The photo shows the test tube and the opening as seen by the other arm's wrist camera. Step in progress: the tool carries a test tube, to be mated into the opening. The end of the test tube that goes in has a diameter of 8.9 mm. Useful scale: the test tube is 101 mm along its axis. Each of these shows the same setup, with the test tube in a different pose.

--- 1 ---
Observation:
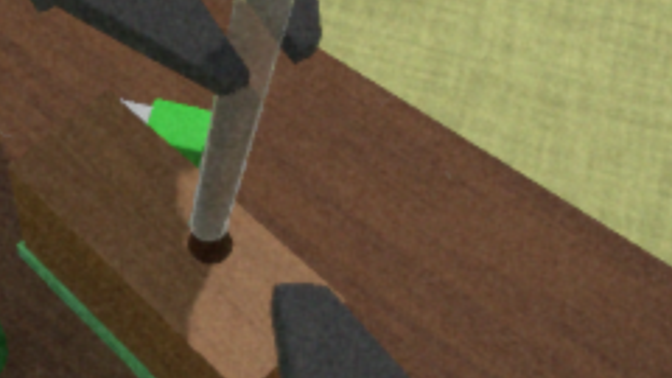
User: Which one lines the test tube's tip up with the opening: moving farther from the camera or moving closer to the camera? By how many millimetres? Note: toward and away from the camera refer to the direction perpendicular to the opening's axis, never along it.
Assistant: farther, 0.6 mm

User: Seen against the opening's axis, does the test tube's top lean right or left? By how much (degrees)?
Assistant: right, 2 degrees

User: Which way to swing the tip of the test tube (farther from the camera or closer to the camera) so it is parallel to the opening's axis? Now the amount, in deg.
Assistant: closer, 2 degrees

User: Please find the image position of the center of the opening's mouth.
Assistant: (210, 243)

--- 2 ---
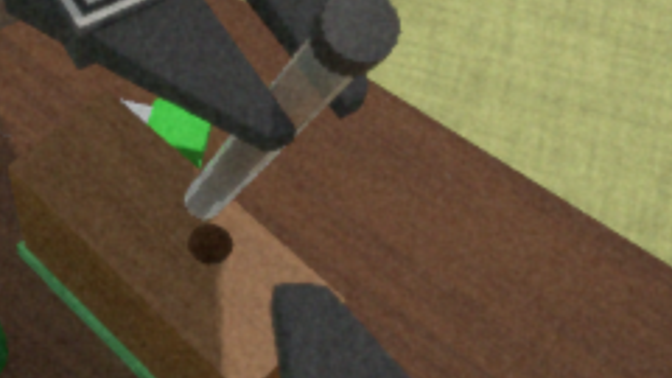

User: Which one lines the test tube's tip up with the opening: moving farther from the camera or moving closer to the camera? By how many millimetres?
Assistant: closer, 4.0 mm

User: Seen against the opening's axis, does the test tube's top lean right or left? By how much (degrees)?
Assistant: right, 10 degrees

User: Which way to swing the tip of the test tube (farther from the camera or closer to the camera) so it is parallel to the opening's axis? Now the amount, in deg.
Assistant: closer, 13 degrees

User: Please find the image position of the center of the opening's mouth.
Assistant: (210, 243)

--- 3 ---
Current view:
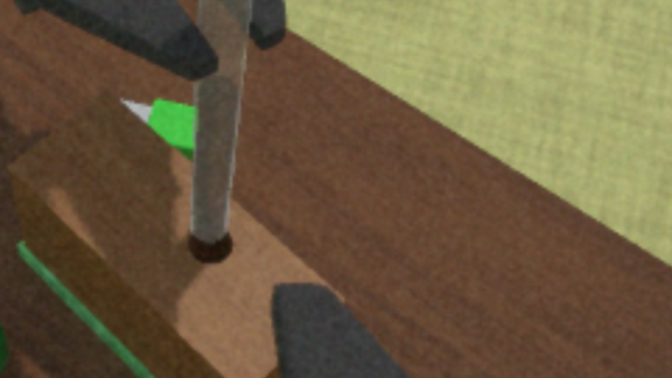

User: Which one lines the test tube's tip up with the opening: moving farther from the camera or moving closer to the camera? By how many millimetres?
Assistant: closer, 2.5 mm

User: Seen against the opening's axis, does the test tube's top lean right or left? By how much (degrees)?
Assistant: left, 2 degrees

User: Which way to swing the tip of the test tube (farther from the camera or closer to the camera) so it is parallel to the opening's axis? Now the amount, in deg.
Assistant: 0 degrees

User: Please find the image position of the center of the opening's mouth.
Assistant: (210, 243)

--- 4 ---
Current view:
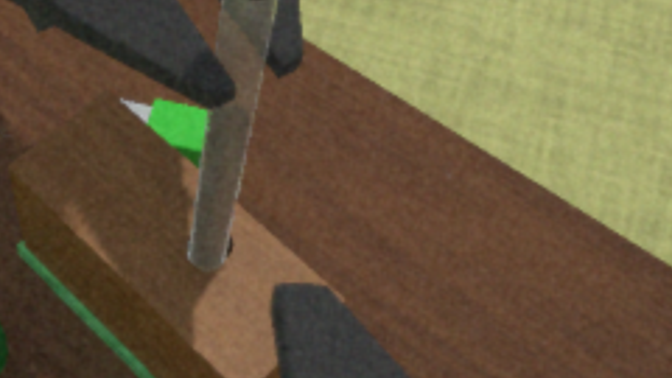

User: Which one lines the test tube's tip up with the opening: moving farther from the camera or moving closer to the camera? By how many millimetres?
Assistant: farther, 3.7 mm

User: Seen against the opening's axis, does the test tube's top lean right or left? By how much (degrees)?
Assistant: 0 degrees

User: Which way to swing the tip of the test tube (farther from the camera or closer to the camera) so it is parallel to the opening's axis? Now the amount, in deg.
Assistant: farther, 3 degrees

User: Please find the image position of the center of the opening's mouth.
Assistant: (210, 243)

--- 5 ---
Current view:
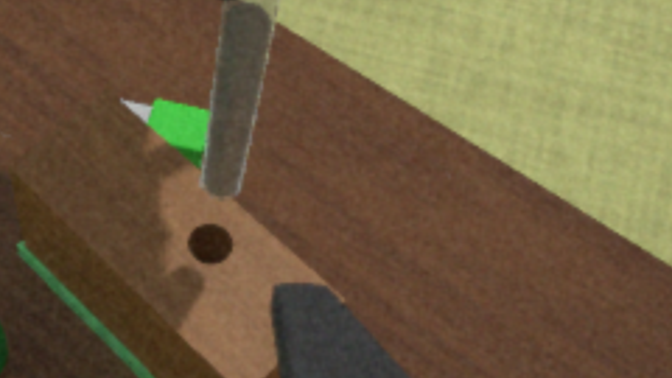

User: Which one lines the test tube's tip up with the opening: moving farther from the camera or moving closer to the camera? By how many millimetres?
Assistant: 0.0 mm

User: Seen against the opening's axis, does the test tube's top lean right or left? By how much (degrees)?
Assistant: 0 degrees

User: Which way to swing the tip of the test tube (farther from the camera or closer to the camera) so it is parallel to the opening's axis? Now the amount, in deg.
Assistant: 0 degrees

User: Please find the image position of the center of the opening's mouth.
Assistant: (210, 243)

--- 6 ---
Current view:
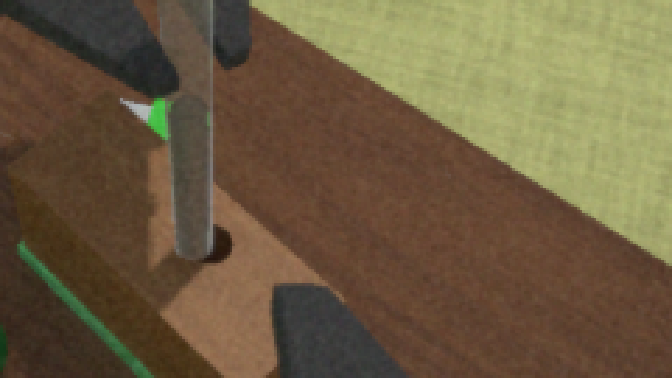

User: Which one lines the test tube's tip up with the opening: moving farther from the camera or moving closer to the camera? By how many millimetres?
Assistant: farther, 2.8 mm

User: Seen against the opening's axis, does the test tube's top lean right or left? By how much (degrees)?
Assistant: left, 4 degrees

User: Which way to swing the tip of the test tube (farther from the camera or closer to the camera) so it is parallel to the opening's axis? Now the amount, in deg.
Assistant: farther, 1 degree

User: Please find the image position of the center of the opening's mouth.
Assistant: (210, 243)

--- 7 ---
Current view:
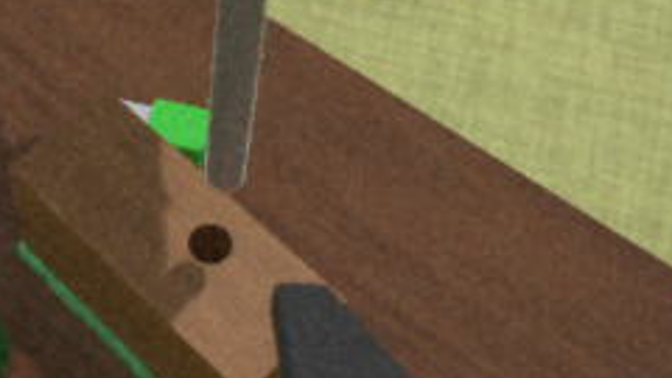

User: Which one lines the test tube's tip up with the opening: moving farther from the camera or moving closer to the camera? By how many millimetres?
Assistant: closer, 1.5 mm

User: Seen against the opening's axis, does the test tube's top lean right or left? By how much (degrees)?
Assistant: left, 2 degrees

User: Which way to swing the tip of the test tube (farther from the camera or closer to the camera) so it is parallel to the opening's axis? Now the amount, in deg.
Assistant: farther, 5 degrees

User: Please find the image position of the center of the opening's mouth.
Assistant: (210, 243)

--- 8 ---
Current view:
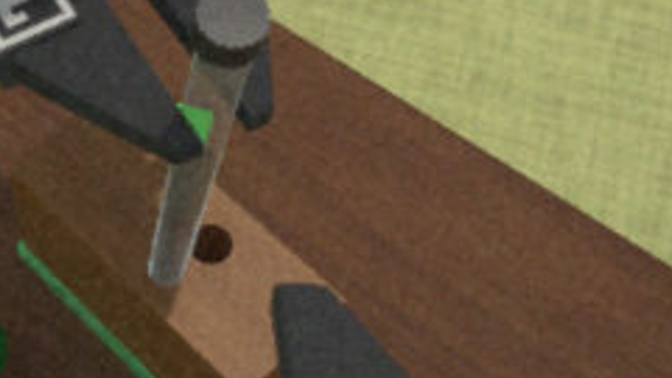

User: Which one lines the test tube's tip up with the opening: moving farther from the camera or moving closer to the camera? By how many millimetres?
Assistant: farther, 9.9 mm

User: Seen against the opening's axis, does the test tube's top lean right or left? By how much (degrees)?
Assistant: right, 4 degrees

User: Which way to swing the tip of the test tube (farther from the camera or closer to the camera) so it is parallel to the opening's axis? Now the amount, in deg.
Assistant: closer, 2 degrees

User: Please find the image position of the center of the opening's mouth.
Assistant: (210, 243)
